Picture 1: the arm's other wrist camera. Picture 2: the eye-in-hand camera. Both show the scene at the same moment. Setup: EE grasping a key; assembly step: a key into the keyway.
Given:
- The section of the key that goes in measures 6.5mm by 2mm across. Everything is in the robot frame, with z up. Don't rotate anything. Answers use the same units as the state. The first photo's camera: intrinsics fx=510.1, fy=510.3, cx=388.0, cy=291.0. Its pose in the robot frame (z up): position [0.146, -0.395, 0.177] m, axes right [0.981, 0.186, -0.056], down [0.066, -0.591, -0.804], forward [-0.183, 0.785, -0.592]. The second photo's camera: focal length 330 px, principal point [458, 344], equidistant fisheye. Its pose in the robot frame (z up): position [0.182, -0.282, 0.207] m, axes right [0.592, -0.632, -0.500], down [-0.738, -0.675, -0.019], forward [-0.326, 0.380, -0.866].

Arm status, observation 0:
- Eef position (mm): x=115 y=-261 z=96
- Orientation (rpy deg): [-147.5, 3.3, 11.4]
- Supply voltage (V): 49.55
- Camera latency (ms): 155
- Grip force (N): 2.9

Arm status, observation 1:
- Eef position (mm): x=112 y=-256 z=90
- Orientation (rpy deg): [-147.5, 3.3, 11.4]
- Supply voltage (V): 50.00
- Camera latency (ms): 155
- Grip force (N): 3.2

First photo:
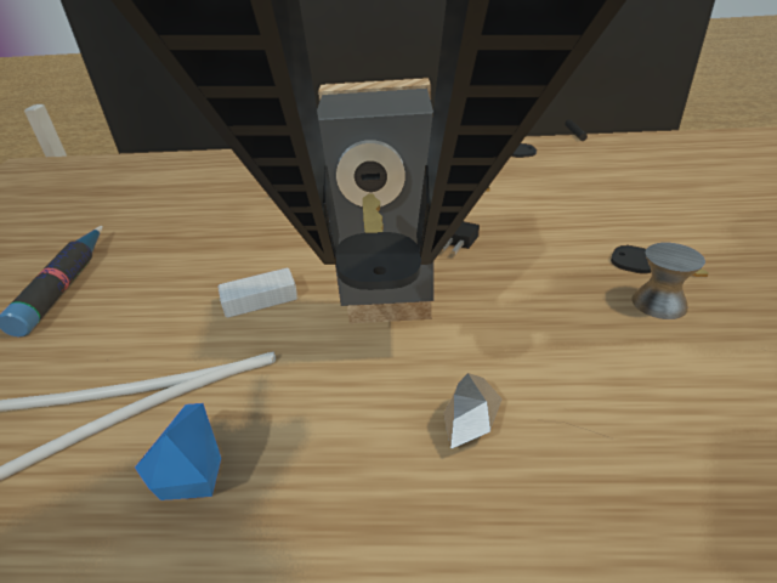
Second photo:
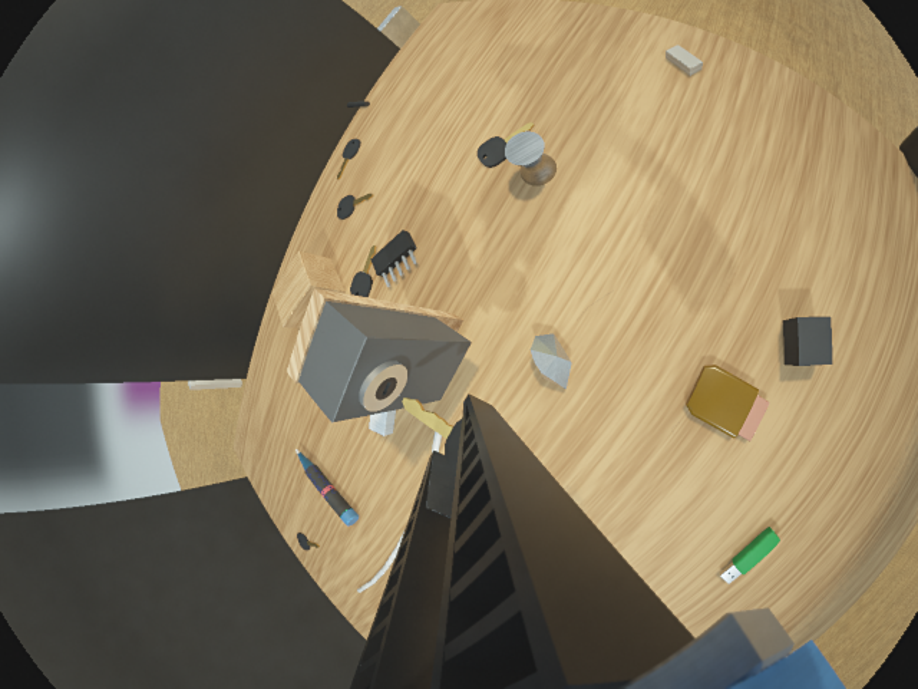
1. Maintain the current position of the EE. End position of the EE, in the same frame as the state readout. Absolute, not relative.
x=112 y=-256 z=90
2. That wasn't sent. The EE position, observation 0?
x=115 y=-261 z=96
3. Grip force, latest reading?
3.2 N
